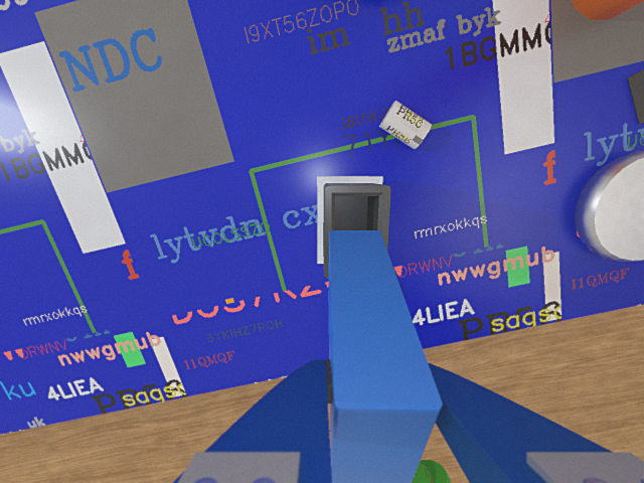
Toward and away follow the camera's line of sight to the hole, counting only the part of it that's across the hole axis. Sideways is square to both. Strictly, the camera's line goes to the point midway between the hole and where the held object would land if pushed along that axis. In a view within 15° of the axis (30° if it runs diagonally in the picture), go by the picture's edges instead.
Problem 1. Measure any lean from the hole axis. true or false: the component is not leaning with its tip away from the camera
true
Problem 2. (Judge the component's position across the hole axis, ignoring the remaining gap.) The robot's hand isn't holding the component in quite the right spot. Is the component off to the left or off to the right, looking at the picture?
It's off to the left.
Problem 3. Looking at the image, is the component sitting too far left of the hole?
Yes
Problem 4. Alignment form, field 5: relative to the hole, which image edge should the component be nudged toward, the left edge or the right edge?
Right edge
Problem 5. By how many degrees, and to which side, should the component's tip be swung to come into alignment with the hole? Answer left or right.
8.2 degrees, left
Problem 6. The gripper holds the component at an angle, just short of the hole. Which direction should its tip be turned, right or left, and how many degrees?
Left, 8.2 degrees
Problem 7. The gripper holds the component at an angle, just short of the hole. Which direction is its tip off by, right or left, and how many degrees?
Right, 8.2 degrees
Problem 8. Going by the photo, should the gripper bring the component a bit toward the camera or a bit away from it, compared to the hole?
A bit toward the camera, 9 mm.
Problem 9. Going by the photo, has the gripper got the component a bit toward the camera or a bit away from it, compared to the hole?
A bit away from the camera, 9 mm.
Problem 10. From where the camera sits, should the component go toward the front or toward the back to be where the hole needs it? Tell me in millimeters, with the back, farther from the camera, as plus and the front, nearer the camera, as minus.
-9 mm
